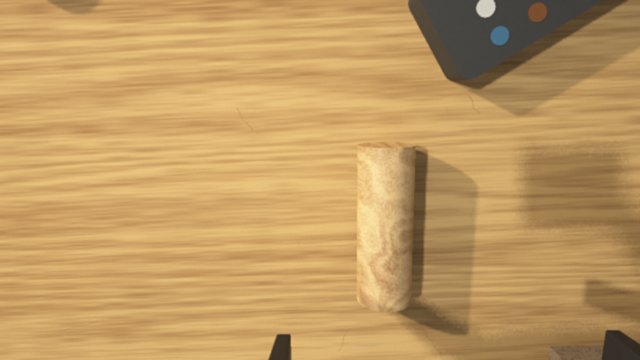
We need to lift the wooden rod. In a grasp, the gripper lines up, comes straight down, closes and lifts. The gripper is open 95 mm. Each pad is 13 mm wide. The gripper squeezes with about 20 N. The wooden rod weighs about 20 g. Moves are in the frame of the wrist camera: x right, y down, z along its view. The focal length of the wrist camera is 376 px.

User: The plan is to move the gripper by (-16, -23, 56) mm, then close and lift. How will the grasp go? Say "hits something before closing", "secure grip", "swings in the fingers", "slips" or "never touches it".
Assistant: secure grip
